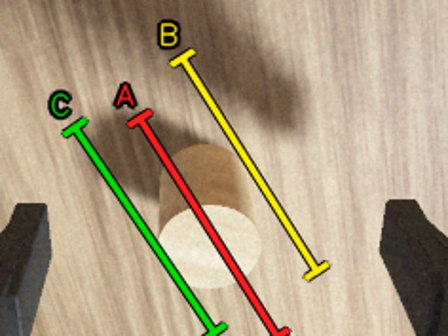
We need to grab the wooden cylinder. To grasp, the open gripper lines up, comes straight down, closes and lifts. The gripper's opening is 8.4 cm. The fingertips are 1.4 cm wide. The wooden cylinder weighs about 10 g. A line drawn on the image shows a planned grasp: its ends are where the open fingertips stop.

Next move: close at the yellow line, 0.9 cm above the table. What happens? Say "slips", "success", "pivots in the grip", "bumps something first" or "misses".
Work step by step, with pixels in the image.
Open fingertips: [182, 57] and [316, 271]
Way in: clear.
The fingers overlap it by 2.0 cm from their tips.
They meet a corner or a slope.
That's too steep for friction to hold.
Answer: slips
